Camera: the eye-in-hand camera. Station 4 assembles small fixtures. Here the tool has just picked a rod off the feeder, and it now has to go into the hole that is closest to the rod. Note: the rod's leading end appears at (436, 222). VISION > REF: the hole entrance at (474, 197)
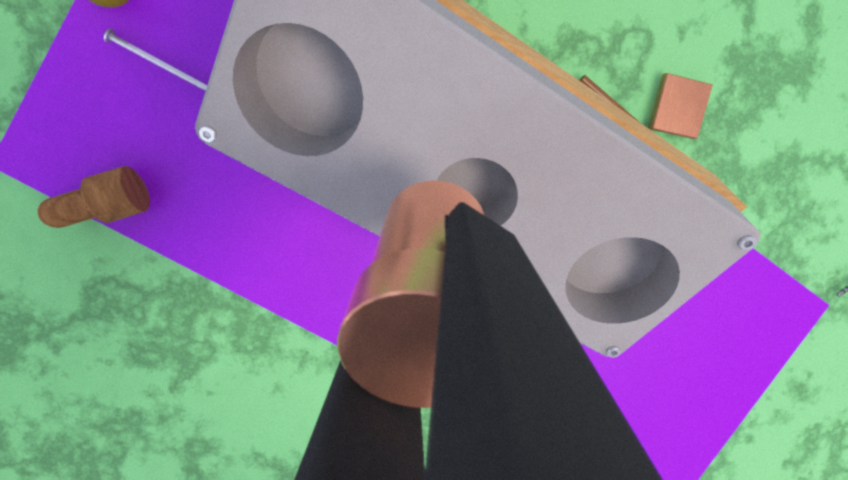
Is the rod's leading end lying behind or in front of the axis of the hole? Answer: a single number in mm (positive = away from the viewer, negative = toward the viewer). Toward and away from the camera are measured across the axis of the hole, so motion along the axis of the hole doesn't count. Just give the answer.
-5

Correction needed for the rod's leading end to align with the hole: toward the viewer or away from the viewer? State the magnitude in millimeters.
5 mm away
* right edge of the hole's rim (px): (517, 200)
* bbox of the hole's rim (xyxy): [432, 158, 517, 233]
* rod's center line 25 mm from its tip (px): (429, 270)
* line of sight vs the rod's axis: 31°
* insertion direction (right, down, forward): [0.08, -0.55, 0.83]
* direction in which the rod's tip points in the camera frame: [0.08, -0.54, 0.84]
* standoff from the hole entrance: 27 mm
